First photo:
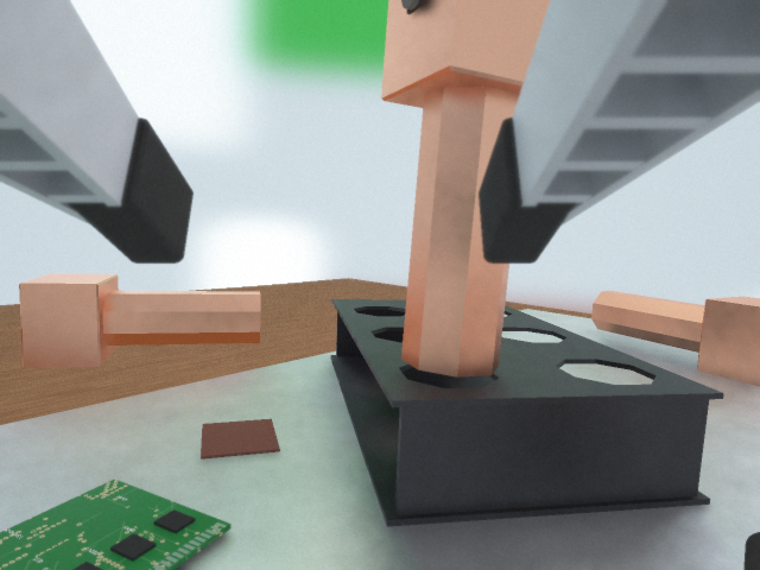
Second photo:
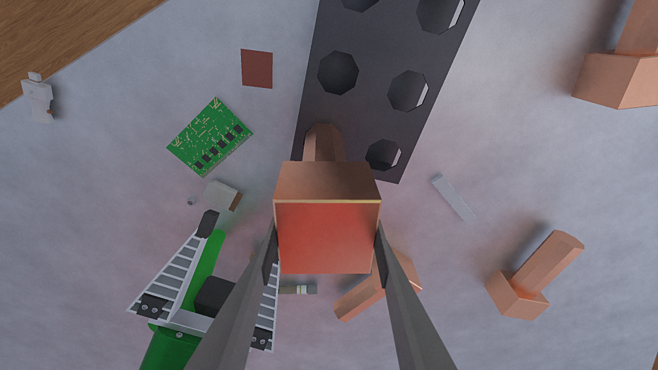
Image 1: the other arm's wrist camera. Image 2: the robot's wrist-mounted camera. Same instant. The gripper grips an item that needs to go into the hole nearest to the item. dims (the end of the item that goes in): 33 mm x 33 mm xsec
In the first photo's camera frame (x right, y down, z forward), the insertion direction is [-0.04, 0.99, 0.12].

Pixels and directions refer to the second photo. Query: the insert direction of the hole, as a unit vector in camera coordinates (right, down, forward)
[0.01, -0.51, 0.86]

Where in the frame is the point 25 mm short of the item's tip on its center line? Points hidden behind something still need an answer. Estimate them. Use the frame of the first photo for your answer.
(456, 295)

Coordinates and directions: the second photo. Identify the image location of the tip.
(323, 140)

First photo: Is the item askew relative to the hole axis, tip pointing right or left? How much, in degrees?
Left, 2 degrees

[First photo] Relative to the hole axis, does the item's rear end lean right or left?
Right

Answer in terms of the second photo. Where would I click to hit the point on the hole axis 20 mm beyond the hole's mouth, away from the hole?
(320, 150)

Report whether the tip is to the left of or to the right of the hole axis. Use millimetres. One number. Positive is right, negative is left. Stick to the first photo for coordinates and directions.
+0.4

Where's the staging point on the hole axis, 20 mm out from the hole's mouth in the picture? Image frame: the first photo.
(451, 318)

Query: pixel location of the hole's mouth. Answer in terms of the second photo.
(321, 141)

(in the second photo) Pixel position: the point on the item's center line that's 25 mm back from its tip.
(323, 151)

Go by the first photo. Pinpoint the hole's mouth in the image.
(448, 372)

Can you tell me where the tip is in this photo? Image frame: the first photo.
(449, 362)

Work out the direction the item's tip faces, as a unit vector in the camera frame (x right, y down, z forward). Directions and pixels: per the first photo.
[-0.08, 0.99, 0.12]

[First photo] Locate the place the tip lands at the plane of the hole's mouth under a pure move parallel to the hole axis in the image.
(449, 370)

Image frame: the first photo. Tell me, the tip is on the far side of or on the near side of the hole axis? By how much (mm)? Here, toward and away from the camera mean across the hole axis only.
Far side, 3.4 mm

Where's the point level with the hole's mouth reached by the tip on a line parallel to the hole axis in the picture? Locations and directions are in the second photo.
(323, 139)

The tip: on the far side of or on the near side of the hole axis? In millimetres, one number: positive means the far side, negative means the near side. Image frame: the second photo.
-2.9

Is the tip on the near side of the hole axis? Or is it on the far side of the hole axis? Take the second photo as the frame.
Near side
